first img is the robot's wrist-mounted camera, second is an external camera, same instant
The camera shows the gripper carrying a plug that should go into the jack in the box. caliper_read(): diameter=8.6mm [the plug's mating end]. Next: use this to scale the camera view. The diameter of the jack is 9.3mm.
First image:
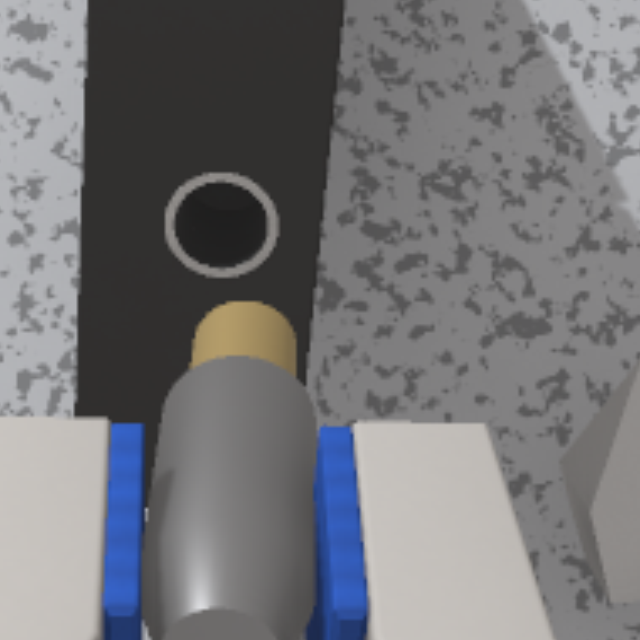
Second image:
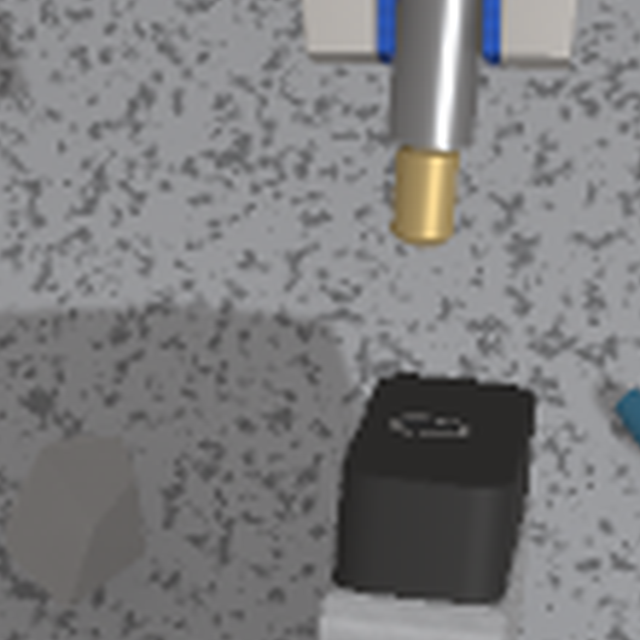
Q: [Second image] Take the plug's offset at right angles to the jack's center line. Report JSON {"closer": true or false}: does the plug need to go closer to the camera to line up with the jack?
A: {"closer": false}
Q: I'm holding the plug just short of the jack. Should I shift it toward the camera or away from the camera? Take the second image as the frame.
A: I should shift it away from the camera.
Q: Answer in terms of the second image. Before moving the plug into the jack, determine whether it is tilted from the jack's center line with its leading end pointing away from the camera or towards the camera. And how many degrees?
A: 0.2° away
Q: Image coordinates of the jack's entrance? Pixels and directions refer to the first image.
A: (221,225)
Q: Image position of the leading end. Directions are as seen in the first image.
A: (245,339)
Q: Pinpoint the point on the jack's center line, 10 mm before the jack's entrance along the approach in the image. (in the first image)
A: (215,270)
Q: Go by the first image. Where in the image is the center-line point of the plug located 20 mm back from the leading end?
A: (235,464)
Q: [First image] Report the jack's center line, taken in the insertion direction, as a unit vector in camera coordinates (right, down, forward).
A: [0.07, -0.49, 0.87]
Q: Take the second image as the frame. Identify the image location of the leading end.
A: (420,241)
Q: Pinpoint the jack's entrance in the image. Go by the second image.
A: (429,426)
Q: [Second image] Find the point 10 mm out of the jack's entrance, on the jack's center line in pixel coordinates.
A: (435,357)
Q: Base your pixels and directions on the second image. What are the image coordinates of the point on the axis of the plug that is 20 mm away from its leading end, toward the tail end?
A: (433,97)
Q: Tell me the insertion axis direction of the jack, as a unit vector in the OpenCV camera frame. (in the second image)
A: [-0.09, 0.95, 0.29]
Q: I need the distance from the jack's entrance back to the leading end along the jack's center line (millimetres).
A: 26
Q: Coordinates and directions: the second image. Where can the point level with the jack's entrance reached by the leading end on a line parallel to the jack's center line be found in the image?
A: (404,427)
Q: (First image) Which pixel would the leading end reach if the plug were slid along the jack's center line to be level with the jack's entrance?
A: (256,211)
